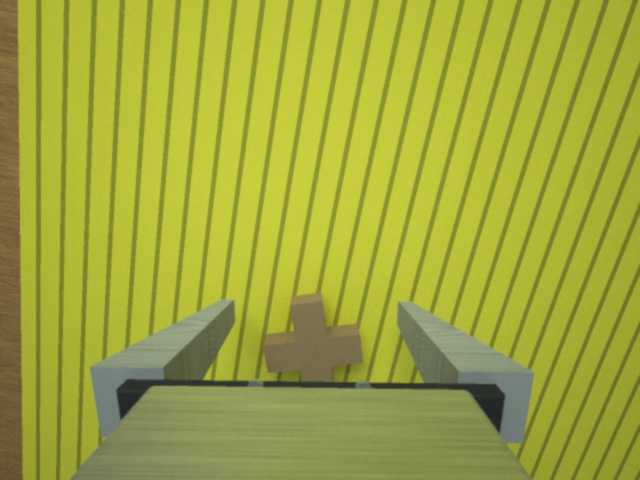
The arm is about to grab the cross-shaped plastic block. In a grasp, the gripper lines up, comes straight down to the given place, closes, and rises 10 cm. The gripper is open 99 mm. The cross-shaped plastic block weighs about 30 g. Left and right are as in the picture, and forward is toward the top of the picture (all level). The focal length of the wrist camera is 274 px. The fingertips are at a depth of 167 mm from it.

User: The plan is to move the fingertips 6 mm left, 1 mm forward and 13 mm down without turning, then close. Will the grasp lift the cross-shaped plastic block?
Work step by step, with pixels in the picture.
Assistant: Open fingertips: (231, 300) and (382, 301)
Their height above the table: 4 mm
Way in: clear.
The fingers overlap it by 10 mm from their tips.
Width at the pads: 20 mm
Once gripped, the pads press on it head-on.
Weight: about 30 g
Center of mass: (313, 347), 31 mm horizontally from the middle of where it's gripped
The pads can hold that.
Answer: Yes

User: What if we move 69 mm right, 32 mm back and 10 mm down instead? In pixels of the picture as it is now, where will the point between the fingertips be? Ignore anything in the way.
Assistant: (419, 350)
